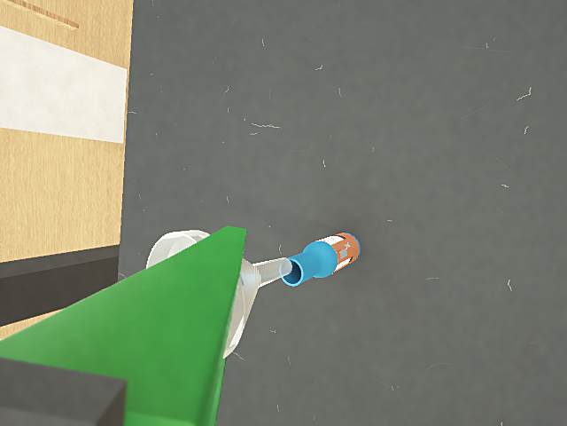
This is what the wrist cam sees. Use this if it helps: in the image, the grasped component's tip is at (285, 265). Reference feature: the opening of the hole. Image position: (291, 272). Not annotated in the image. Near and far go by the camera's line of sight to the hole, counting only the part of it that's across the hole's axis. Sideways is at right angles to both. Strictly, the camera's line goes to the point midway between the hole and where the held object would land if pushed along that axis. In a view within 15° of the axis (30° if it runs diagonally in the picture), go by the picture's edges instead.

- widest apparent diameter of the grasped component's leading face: 17 px
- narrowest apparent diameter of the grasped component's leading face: 13 px
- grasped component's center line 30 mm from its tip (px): (254, 275)
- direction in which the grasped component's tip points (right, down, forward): [0.59, -0.04, 0.80]
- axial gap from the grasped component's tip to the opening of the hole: 1 mm
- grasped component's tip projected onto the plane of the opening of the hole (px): (285, 265)
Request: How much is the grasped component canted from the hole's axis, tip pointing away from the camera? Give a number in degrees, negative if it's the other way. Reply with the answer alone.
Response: -2
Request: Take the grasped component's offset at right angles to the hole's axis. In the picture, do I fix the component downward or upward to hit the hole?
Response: Fix it downward in the picture.
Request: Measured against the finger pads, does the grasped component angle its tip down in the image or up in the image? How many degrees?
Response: down, 1°
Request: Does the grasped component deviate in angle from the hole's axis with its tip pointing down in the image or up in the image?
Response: down
